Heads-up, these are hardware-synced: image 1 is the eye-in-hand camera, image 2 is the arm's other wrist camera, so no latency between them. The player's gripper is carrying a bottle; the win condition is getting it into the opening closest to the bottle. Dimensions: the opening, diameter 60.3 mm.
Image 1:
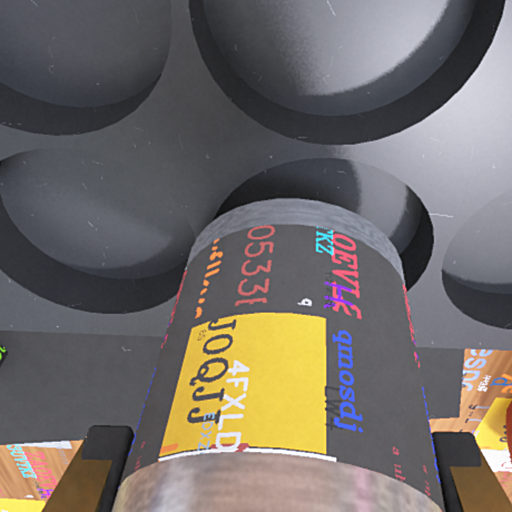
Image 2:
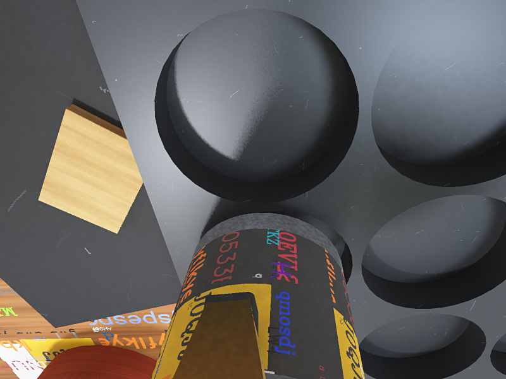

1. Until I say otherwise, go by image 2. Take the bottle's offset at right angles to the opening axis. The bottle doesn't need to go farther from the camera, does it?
Yes, it does.
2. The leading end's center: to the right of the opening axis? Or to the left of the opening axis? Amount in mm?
left, 3.8 mm
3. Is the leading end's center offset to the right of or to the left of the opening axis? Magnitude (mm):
left, 3.8 mm
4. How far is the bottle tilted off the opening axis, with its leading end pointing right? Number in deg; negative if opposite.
+2.8
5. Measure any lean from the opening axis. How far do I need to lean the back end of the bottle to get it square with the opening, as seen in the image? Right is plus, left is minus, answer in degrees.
2.8°
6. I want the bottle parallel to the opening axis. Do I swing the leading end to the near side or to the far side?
near side
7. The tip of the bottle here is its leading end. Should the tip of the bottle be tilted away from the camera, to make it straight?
No
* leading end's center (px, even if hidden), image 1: [294, 273]
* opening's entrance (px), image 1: [320, 251]
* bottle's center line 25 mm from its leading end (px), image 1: [288, 360]
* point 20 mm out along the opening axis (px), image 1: [323, 310]
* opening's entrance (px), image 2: [276, 270]
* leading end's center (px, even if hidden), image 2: [266, 269]
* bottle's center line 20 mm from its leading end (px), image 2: [263, 313]
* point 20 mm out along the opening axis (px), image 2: [277, 313]
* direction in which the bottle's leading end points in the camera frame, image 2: [0.08, -0.52, 0.85]
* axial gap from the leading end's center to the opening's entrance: 5.5 mm
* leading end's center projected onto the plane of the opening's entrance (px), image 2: [266, 259]
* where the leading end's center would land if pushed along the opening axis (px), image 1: [294, 258]
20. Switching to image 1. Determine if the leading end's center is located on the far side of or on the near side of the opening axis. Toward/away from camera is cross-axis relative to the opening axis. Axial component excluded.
far side
